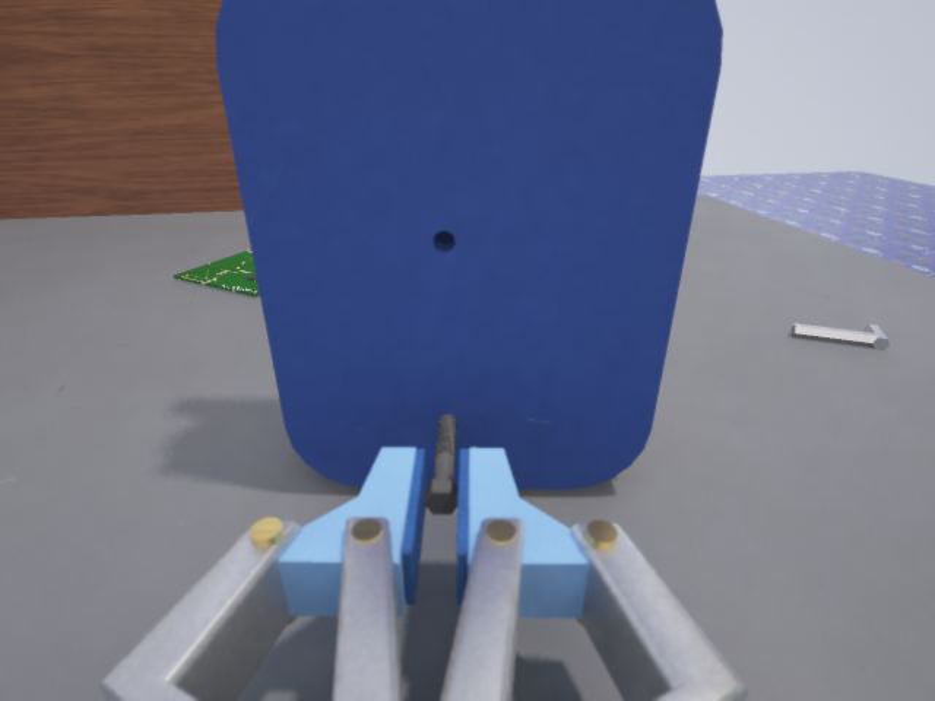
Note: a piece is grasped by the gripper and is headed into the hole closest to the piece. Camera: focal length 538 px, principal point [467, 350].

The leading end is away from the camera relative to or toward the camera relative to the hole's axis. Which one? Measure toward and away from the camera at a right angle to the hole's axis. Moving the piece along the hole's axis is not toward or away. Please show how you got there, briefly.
Leading end at [447, 421], hole at [447, 426]
Gap along the axis ≈ 2.2 mm
Pushed straight in, it lands at [448, 415]
Its miss has a component of 10.2 px toward the camera
Scale that way ≈ 3.49 px/mm
Offset = 10.2 / 3.49 = 2.9 mm
Answer: toward
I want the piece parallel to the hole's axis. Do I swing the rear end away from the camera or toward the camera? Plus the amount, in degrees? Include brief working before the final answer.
Leading end at [447, 421]
20 mm back along its center line: [443, 479]
If it were straight, that would be at [443, 479]
The difference has a component of 0.0 px toward the camera
At about 3.9 px/mm, that's 0.0 / 3.9 = 0.0 mm
Its rear end leans asin(0.0 / 20) = 0° that way
Answer: 0 degrees
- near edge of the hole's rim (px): [448, 418]
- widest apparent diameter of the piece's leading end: 17 px
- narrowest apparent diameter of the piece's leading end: 14 px
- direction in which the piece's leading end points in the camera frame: [0.01, -0.46, 0.89]
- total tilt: 0 degrees
